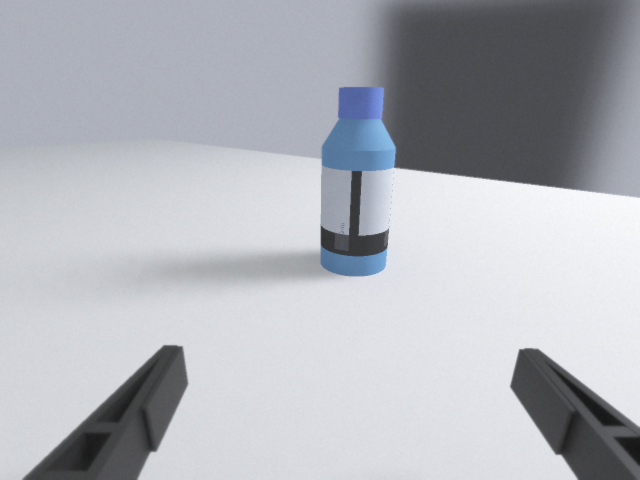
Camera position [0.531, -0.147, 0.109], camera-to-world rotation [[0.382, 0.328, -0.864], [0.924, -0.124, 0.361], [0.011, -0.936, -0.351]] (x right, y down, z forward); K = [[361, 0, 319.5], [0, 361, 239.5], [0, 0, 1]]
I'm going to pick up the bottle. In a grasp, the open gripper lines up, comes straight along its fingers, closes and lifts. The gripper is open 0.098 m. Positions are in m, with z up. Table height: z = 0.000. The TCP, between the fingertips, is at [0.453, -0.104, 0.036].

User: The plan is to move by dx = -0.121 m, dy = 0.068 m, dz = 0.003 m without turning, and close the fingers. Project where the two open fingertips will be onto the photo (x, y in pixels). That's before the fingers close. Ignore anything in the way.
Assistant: [284, 219] and [434, 221]

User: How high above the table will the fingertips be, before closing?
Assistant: 0.038 m

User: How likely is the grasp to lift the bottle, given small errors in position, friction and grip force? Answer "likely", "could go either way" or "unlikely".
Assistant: unlikely
